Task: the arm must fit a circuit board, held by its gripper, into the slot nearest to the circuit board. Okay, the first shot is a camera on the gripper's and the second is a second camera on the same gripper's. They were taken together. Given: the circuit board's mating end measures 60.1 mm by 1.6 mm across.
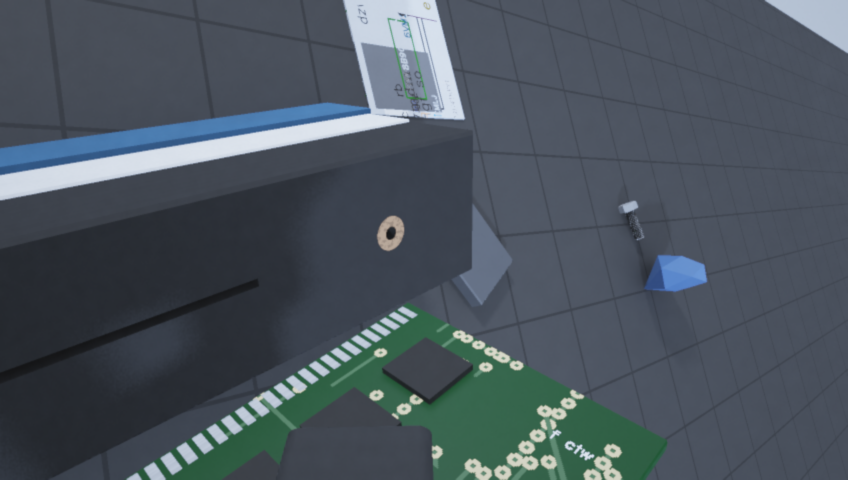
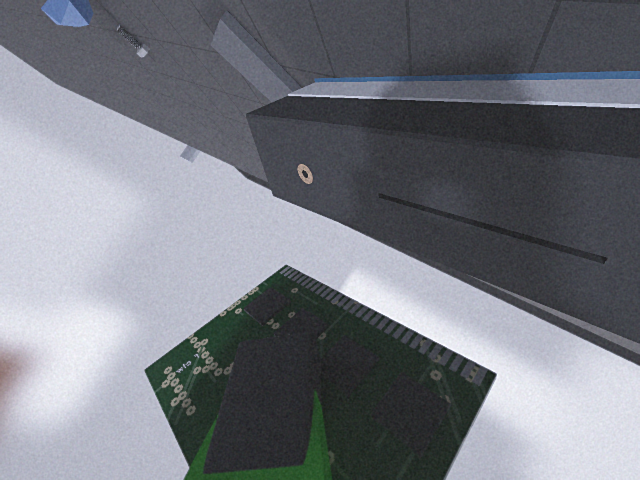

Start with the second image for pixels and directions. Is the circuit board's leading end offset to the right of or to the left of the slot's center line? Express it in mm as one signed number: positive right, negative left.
-5.6
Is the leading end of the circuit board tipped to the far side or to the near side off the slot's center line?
Far side
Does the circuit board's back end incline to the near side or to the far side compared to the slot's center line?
Near side
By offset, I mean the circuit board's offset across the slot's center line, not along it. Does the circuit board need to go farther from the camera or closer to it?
Closer to the camera, by 5.8 mm.
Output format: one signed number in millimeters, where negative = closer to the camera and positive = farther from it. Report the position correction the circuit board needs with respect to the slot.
-5.8
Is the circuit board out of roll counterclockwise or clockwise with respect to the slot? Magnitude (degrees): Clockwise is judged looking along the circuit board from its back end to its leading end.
Counterclockwise, 6°
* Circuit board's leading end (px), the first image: [252, 403]
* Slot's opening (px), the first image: [106, 338]
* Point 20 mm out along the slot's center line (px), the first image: [147, 386]
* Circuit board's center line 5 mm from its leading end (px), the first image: [271, 422]
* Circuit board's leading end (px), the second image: [361, 304]
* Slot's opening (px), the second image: [466, 220]
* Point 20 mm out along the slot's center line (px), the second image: [431, 261]
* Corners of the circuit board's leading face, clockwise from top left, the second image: [288, 264], [491, 369], [490, 374], [289, 268]
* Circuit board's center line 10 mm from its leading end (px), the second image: [334, 332]
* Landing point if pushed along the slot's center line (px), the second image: [439, 220]
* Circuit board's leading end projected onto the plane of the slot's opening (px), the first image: [147, 309]
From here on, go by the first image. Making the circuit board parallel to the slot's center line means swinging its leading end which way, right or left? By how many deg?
0°
